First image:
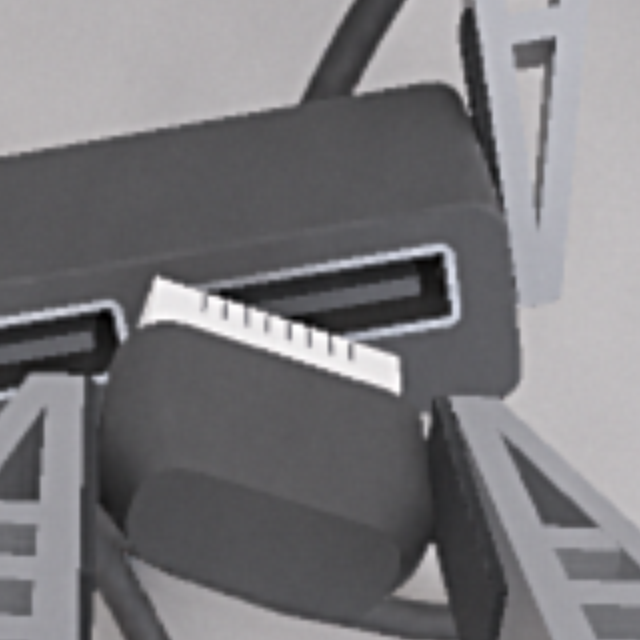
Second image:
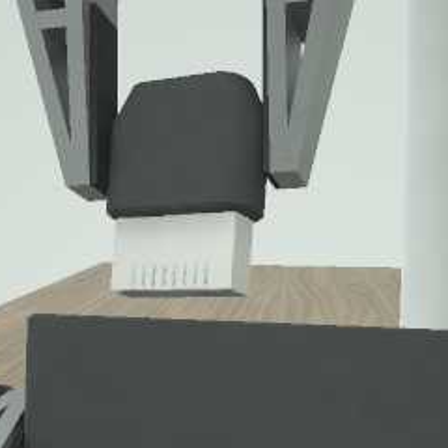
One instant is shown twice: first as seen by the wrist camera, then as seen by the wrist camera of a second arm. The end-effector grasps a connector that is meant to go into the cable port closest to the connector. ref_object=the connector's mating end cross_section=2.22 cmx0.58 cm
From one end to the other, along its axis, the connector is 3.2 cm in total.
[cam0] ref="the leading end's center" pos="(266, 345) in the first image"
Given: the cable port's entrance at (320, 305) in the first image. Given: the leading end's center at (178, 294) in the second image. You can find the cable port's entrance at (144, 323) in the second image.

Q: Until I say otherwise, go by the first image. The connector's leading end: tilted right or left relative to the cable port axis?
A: right
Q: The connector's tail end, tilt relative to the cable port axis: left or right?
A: left
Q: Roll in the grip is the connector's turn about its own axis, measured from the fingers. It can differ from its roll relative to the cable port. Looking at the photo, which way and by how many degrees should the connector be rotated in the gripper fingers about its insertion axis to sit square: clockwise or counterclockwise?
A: counterclockwise, 14.4°
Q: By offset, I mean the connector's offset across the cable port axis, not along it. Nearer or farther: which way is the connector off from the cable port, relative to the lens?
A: Farther
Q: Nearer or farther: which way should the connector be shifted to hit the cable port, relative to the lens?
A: Nearer
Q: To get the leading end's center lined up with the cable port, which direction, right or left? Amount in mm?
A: right, 5.1 mm
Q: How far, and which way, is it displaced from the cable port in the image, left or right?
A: 5.1 mm left
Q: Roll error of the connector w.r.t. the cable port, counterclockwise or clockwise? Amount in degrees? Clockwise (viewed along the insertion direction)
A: clockwise, 29.3°
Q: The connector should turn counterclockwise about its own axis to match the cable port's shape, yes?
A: yes
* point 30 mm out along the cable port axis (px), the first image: (343, 474)
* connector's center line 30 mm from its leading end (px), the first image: (263, 527)
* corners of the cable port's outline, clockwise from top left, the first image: (187, 294), (444, 250), (452, 316), (200, 358)
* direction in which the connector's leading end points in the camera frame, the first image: [0.02, -0.55, 0.84]
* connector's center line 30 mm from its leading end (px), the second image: (191, 103)
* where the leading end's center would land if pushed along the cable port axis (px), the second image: (177, 325)
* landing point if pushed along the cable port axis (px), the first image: (264, 320)
